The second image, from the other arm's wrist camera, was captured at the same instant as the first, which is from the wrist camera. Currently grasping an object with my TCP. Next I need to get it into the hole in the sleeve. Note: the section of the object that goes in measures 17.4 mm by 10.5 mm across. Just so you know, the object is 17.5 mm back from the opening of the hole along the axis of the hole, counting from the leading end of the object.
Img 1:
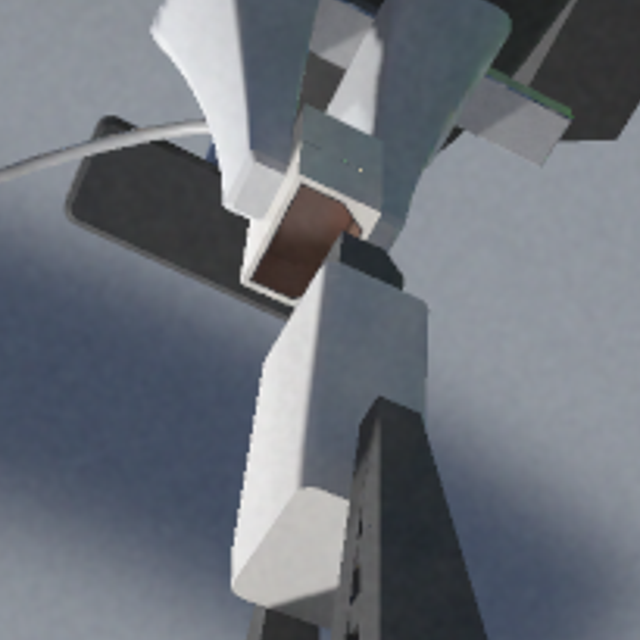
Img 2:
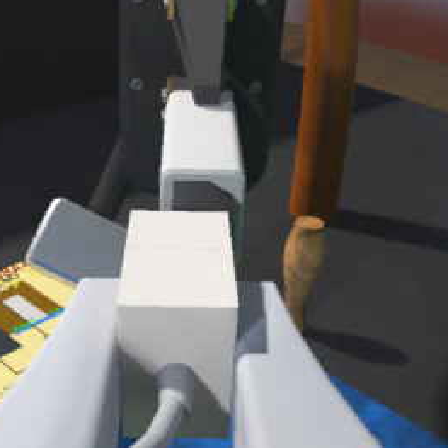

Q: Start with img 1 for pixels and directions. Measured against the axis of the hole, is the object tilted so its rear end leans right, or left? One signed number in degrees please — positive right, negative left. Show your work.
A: Tip at (348, 292)
30 mm back along its center line: (334, 442)
If it were straight, that would be at (343, 426)
The difference has a component of 7.9 px left
At about 8.42 px/mm, that's 7.9 / 8.42 = 0.9 mm
Its rear end leans asin(0.9 / 30) = 2° that way, so its tip points right
So: -2
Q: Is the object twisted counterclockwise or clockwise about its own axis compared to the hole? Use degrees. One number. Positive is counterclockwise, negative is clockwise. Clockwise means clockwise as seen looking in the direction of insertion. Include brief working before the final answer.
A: Across its tip, its midline runs from (314, 276) to (383, 307)
Matched to the hole, that would run from (314, 276) to (383, 307)
So it's rolled about 0°
So: 0
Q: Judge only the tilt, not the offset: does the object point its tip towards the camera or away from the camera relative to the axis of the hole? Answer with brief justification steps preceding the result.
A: Tip at (348, 292)
30 mm back along its center line: (334, 442)
If it were straight, that would be at (343, 426)
The difference has a component of 16.6 px away from the camera
At about 6.66 px/mm, that's 16.6 / 6.66 = 2.5 mm
Its rear end leans asin(2.5 / 30) = 5° that way, so its tip points towards the camera
So: Towards
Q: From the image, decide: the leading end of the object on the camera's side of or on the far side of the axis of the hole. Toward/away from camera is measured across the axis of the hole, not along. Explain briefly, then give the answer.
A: Tip at (348, 292), hole at (309, 248)
Gap along the axis ≈ 17.5 mm
Pushed straight in, it lands at (351, 229)
Its miss has a component of 22.7 px towards the camera
Scale that way ≈ 6.03 px/mm
Offset = 22.7 / 6.03 = 3.8 mm
So: Camera's side
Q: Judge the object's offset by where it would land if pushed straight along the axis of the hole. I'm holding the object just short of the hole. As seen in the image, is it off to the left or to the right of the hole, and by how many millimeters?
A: To the right, 6.0 mm
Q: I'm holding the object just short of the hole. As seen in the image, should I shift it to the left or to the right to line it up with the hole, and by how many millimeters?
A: To the left, 6.0 mm
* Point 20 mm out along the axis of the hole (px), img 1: (302, 322)
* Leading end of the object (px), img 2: (202, 251)
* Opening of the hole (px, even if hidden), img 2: (178, 273)
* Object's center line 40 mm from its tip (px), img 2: (199, 149)
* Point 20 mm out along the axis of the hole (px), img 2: (179, 214)
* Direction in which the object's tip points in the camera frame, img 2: [0.00, 0.51, -0.86]
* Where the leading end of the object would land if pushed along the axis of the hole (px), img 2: (204, 307)
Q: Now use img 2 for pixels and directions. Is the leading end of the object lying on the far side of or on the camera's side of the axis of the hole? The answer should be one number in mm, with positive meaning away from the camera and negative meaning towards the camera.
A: 5.9
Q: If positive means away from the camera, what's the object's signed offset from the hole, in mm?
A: +5.9 mm
